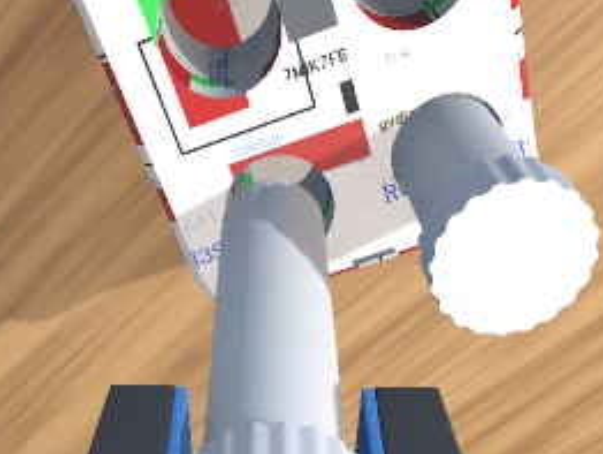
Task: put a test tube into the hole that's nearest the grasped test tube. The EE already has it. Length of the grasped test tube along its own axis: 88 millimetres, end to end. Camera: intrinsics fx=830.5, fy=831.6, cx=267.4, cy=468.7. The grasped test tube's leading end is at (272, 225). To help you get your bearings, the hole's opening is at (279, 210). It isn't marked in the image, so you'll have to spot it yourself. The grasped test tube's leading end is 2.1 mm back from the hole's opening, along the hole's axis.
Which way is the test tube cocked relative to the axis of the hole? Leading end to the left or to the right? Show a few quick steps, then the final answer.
Leading end at (272, 225)
50 mm back along its center line: (273, 371)
If it were straight, that would be at (287, 353)
The difference has a component of 16.5 px to the left
At about 6.12 px/mm, that's 16.5 / 6.12 = 2.7 mm
Its rear end leans asin(2.7 / 50) = 3° that way, so its leading end points to the right
So: right
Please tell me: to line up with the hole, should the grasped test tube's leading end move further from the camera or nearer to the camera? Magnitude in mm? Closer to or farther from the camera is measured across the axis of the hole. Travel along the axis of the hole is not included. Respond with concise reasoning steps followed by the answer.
Leading end at (272, 225), hole at (279, 210)
Gap along the axis ≈ 2.1 mm
Pushed straight in, it lands at (272, 221)
Its miss has a component of 9.7 px further from the camera
Scale that way ≈ 4.59 px/mm
Offset = 9.7 / 4.59 = 2.1 mm
So: nearer, 2.1 mm
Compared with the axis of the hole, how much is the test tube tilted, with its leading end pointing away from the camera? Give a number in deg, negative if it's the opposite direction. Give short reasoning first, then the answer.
Leading end at (272, 225)
50 mm back along its center line: (273, 371)
If it were straight, that would be at (287, 353)
The difference has a component of 16.6 px further from the camera
At about 5.19 px/mm, that's 16.6 / 5.19 = 3.2 mm
Its rear end leans asin(3.2 / 50) = 4° that way, so its leading end points nearer to the camera
So: -4
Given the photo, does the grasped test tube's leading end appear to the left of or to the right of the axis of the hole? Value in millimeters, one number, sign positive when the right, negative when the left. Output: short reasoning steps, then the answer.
Leading end at (272, 225), hole at (279, 210)
Gap along the axis ≈ 2.1 mm
Pushed straight in, it lands at (272, 221)
Its miss has a component of 8.7 px to the left
Scale that way ≈ 4.78 px/mm
Offset = 8.7 / 4.78 = 1.8 mm
So: -1.8
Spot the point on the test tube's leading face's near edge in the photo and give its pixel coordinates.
(267, 182)
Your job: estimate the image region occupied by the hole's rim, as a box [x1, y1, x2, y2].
[224, 155, 334, 261]
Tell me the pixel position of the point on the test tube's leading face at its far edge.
(278, 265)
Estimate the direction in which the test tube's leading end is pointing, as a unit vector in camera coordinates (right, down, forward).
[0.00, -0.69, 0.72]
